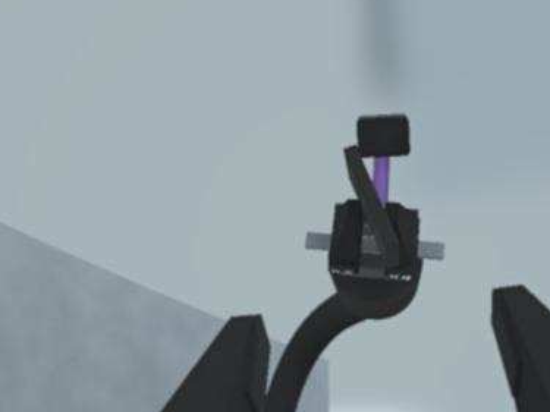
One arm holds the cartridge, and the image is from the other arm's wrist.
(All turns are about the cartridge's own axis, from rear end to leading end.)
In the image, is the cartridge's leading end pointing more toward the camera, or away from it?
Toward
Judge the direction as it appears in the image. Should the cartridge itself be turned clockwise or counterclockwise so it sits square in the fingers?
Clockwise
